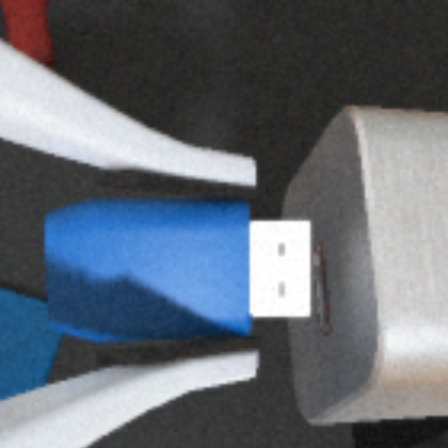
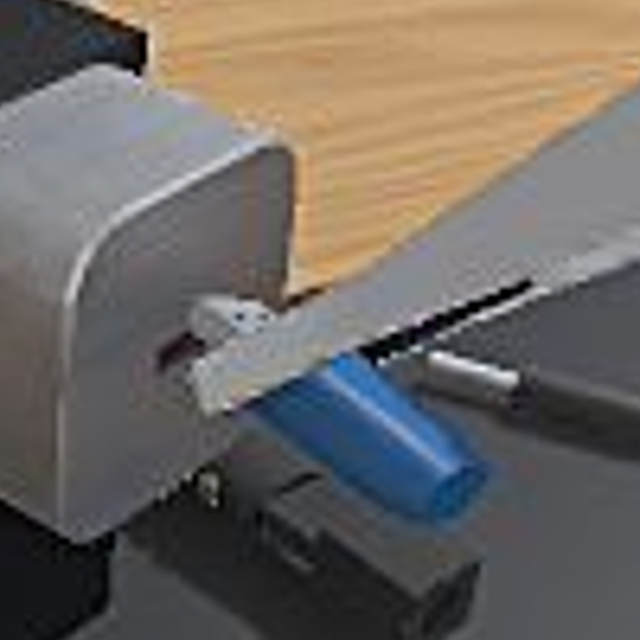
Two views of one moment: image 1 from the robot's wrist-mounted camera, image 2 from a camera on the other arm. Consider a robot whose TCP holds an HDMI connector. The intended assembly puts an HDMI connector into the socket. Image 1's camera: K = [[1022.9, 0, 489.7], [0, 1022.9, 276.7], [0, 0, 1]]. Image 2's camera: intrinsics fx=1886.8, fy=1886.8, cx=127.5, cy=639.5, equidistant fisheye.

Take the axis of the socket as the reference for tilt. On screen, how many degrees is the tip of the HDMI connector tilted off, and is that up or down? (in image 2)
10°, up
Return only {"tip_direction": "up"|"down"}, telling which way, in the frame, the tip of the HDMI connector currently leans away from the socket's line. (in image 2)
{"tip_direction": "up"}
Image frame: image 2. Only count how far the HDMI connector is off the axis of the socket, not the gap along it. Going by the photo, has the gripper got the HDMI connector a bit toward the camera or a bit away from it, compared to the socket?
A bit toward the camera, 6 mm.
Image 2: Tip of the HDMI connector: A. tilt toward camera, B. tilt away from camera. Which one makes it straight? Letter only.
B
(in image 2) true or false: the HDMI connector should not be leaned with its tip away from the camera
false
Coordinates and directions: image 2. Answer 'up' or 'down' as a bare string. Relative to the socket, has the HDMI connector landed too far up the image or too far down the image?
up
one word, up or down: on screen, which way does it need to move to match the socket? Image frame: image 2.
down
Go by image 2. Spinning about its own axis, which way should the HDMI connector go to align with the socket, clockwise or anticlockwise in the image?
It should go anticlockwise.
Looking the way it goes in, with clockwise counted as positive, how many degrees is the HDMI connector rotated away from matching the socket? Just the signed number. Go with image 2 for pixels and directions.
+27
